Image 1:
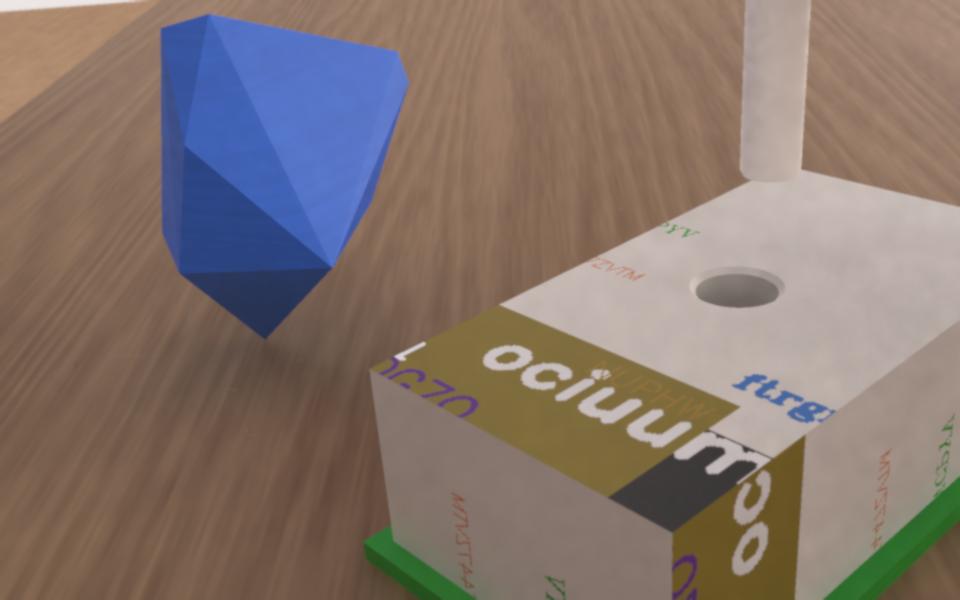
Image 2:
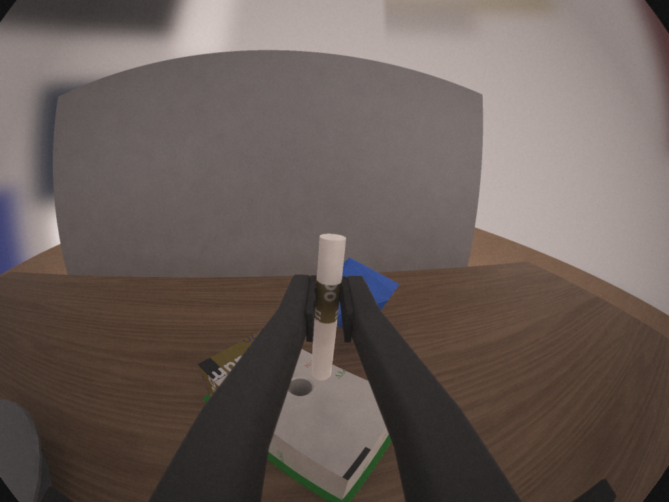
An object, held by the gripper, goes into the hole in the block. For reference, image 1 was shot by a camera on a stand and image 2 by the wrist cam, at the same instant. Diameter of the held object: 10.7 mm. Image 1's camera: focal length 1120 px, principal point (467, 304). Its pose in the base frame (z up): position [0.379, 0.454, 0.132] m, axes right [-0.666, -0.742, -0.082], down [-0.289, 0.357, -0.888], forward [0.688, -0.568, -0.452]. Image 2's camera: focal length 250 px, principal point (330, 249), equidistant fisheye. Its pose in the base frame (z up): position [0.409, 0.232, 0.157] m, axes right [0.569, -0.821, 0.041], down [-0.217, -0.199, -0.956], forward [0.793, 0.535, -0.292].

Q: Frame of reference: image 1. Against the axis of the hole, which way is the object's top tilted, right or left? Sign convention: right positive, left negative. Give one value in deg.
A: 0
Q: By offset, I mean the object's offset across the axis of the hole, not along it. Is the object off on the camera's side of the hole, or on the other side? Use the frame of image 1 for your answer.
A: the other side
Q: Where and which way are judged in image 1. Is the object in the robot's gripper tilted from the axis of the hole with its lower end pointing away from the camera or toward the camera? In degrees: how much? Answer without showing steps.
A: Toward, 2°
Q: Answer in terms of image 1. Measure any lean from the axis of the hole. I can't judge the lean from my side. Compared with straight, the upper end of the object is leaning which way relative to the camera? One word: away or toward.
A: away
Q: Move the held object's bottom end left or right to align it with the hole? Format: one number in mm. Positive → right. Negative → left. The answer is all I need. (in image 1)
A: -5.1
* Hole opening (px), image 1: (736, 286)
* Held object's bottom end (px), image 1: (770, 173)
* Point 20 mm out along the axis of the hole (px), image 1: (740, 182)
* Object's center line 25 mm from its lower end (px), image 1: (776, 35)
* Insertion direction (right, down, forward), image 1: [0.08, 0.89, 0.45]
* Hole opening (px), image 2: (300, 385)
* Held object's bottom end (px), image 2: (321, 374)
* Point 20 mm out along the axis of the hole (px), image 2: (298, 362)
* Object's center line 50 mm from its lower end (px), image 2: (327, 294)
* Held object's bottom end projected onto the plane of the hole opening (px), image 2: (320, 393)
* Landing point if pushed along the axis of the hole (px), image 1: (766, 257)
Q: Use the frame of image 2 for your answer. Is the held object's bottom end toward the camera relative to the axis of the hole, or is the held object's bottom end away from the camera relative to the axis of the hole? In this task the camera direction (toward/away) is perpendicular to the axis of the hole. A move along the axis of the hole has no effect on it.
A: Toward
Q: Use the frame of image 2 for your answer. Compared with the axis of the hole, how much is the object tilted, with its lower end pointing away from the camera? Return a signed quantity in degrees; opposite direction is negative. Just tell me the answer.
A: 0
